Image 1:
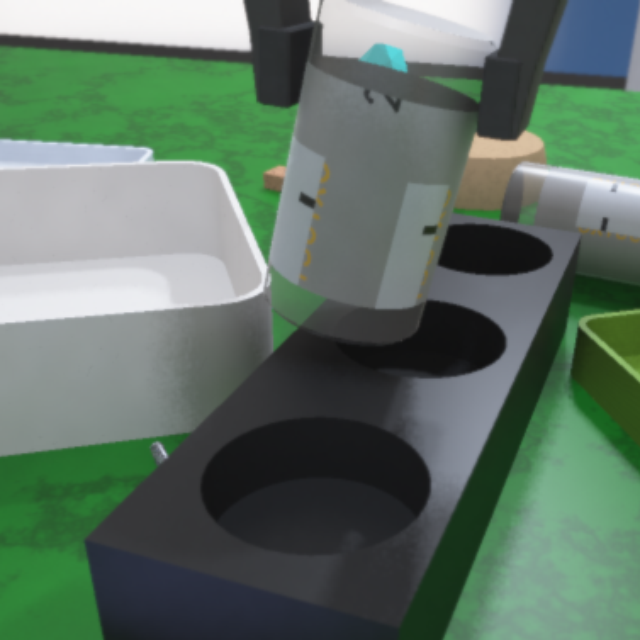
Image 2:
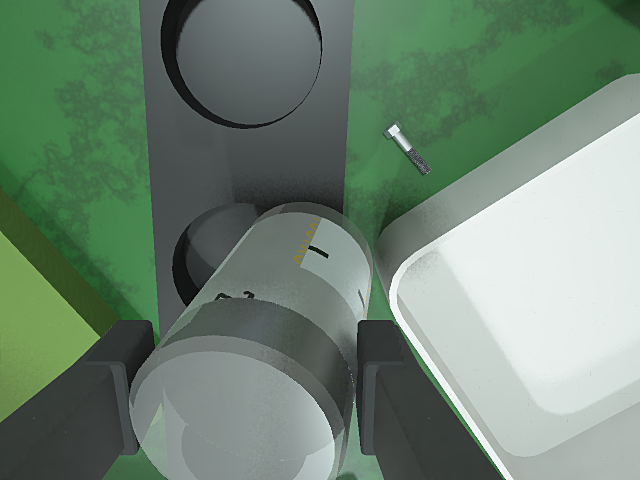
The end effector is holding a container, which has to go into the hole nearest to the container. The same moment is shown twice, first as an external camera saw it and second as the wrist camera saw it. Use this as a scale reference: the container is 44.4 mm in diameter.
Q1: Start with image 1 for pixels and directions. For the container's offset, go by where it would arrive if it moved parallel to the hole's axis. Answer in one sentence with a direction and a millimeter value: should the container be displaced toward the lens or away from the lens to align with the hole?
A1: It should be displaced 1.3 mm toward the lens.
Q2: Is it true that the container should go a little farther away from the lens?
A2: No
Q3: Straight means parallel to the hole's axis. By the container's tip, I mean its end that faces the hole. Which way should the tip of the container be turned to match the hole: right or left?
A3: Right
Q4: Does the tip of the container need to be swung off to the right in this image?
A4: Yes.
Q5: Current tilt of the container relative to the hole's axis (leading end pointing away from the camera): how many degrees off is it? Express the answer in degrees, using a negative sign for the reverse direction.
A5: -2.7
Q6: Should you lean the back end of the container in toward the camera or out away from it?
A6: toward
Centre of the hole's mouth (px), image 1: (420, 335)
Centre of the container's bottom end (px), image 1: (340, 311)
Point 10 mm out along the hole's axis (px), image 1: (422, 303)
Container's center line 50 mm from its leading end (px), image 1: (383, 133)
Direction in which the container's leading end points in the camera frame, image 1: [-0.26, 0.85, 0.47]
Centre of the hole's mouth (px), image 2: (243, 271)
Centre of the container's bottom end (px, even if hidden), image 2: (307, 262)
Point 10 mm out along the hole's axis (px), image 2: (239, 282)
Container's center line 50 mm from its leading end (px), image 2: (268, 351)
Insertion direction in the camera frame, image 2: [-0.02, -0.30, 0.95]
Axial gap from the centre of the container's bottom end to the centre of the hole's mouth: 5.9 mm
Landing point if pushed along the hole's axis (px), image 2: (307, 257)
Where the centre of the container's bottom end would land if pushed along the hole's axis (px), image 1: (340, 329)
